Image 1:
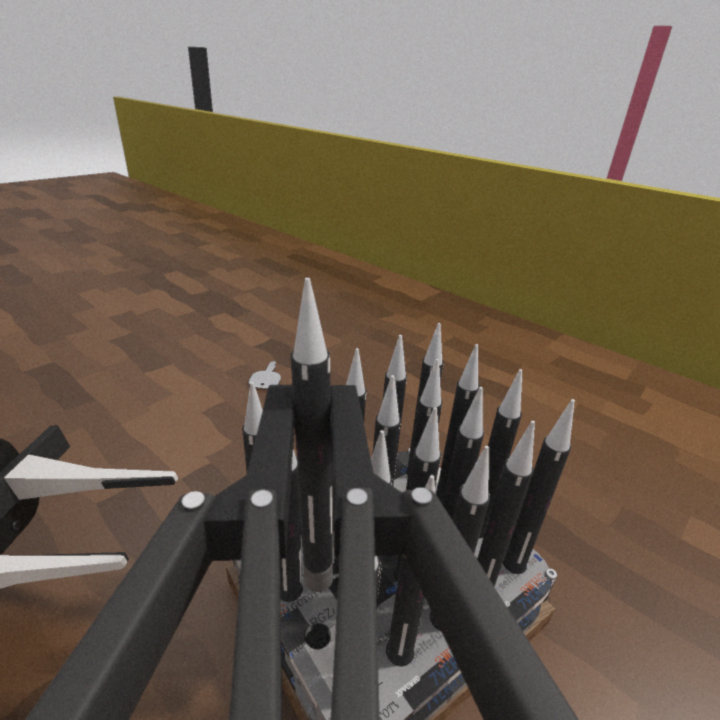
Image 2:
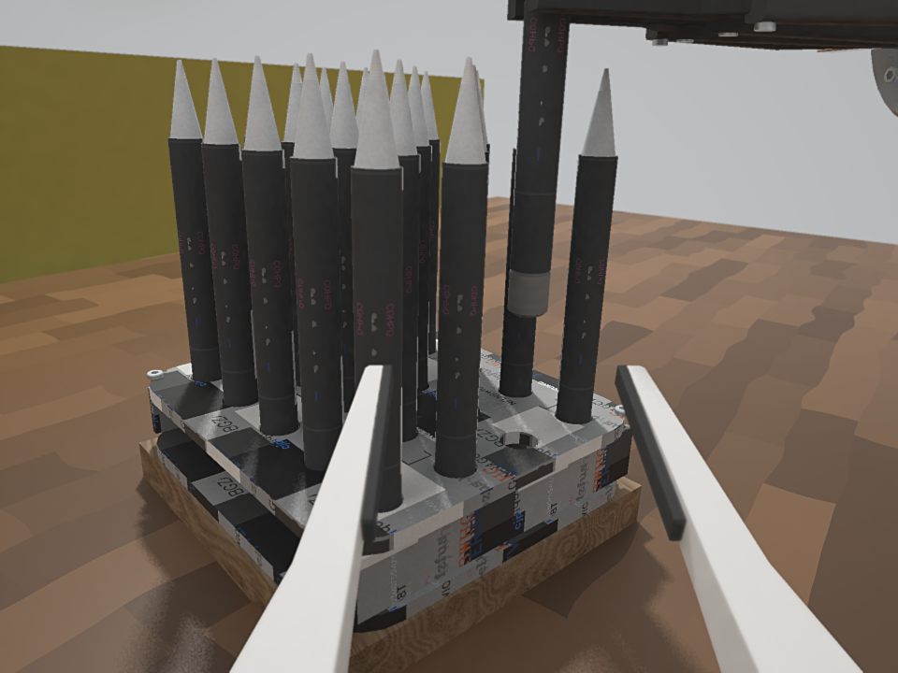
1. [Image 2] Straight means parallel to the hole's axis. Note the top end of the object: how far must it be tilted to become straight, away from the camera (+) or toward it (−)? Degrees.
2°
